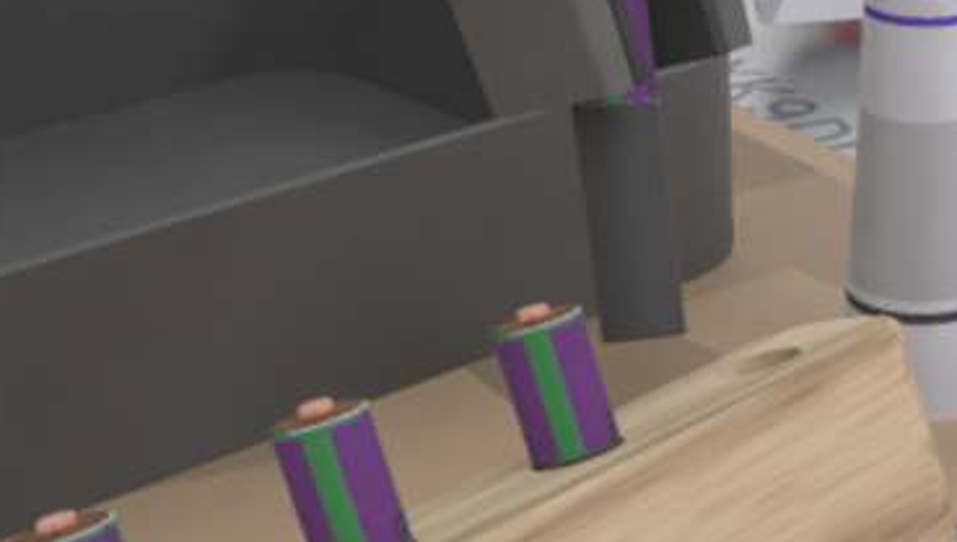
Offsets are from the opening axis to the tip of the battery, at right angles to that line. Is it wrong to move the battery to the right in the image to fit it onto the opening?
No

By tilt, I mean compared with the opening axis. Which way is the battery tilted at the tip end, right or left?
Left

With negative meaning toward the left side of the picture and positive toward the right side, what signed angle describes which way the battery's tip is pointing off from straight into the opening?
-9.7°

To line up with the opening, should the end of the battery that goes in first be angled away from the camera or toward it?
away
